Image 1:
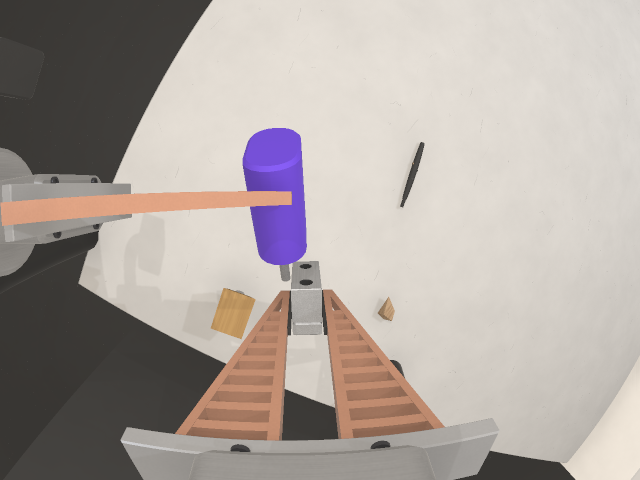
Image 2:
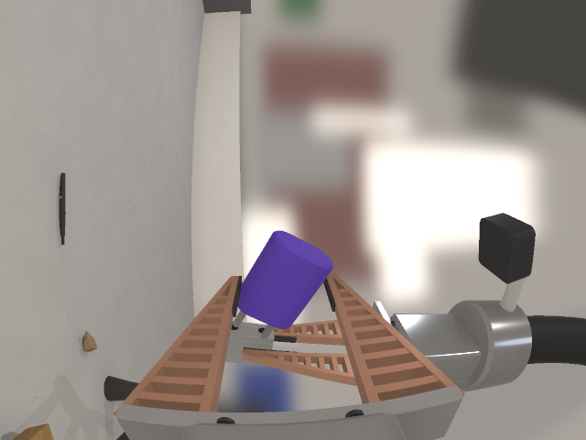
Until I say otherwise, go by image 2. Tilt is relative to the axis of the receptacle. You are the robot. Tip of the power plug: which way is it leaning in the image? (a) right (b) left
b
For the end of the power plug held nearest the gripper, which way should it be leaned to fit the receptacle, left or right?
left
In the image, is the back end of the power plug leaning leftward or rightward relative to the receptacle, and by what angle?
Rightward, 21°
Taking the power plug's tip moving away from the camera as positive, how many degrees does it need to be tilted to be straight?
-2°
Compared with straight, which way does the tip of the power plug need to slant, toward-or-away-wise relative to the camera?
Toward the camera
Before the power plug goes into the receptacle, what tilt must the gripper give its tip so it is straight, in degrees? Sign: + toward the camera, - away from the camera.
+2°
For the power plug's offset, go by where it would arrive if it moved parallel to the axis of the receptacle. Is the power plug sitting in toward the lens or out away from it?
in
